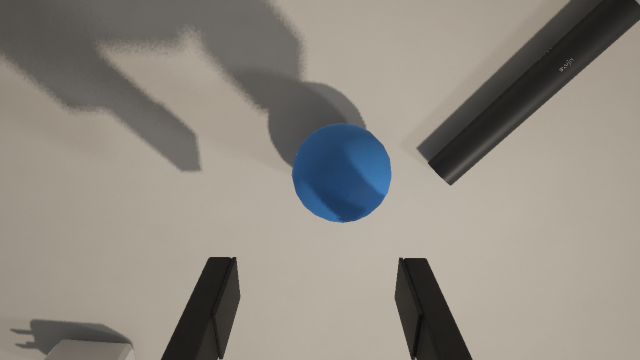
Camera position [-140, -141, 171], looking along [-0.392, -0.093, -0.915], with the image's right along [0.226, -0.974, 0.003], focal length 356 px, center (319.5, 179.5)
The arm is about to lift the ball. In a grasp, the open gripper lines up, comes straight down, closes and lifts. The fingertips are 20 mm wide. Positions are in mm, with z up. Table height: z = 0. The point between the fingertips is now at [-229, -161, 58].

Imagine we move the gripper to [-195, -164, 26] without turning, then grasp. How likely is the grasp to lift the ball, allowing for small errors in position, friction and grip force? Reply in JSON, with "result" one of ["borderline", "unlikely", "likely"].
{"result": "likely"}

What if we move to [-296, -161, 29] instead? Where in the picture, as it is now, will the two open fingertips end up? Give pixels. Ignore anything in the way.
[233, 338] and [347, 338]

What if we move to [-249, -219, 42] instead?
[361, 310] and [492, 310]

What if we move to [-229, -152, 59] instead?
[214, 274] and [374, 275]

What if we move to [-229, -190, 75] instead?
[308, 321] and [481, 322]

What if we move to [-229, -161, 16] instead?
[256, 221] and [379, 222]

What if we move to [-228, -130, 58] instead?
[158, 261] and [320, 262]

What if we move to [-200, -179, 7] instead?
[303, 170] and [427, 171]
